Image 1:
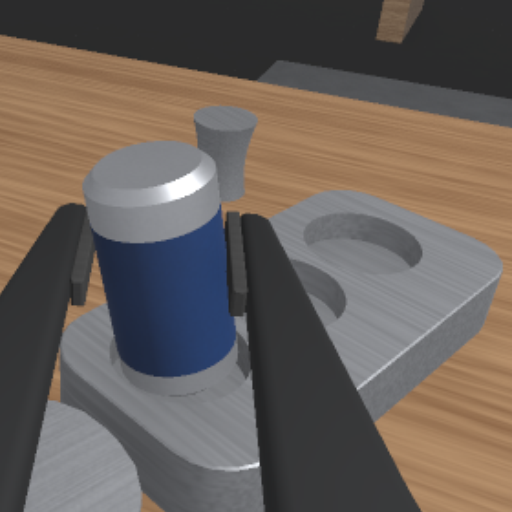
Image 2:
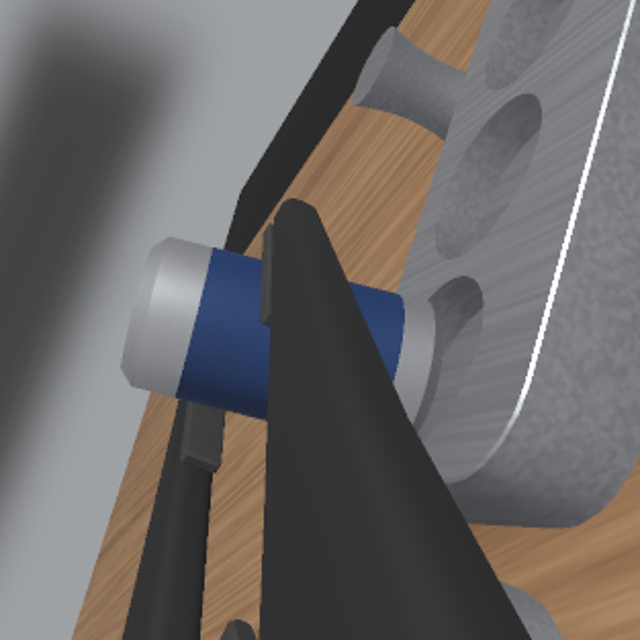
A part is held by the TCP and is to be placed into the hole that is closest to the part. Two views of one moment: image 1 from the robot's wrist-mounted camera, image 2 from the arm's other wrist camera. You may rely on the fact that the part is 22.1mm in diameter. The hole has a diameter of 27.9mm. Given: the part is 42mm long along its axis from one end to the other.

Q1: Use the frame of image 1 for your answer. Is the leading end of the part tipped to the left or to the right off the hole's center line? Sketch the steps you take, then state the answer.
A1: Leading end at (180, 363)
30 mm back along its center line: (157, 226)
If it were straight, that would be at (191, 228)
The difference has a component of 35.0 px to the left
At about 5.95 px/mm, that's 35.0 / 5.95 = 5.9 mm
Its rear end leans asin(5.9 / 30) = 11° that way, so its leading end points to the right
Answer: right

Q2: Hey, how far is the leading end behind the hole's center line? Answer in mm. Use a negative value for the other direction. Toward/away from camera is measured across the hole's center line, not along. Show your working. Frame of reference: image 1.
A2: Image 1: leading end at (180, 363), hole at (180, 353)
Image 2: leading end at (420, 379), hole at (427, 362)
Let g be the gap along the axis, d the offset away from image 1's camera, and s the offset to the right in image 1
s ≈ 0.2 mm
In image 1 it looks -2.0 mm out along the axis: 0.76 g + 0.65 d = -2.0
In image 2 it looks 2.6 mm across the axis (down is positive): -0.51 d - 0.86 s = 2.6
Solving: g = 2.0 mm, d = -5.4 mm
Answer: -5.4
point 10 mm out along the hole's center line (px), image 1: (183, 312)
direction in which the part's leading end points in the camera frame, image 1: [0.18, 0.86, 0.49]
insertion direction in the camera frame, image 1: [-0.01, 0.85, 0.53]
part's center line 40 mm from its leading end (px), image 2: (148, 311)
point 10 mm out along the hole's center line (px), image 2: (367, 336)
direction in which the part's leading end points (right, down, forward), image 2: [0.97, 0.25, 0.00]
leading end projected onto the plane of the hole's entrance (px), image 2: (431, 384)
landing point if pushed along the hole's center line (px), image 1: (179, 371)

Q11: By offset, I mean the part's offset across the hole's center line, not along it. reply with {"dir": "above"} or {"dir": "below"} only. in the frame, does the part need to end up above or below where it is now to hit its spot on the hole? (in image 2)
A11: {"dir": "above"}

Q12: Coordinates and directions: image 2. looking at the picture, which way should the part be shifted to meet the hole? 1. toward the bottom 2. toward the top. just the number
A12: 2
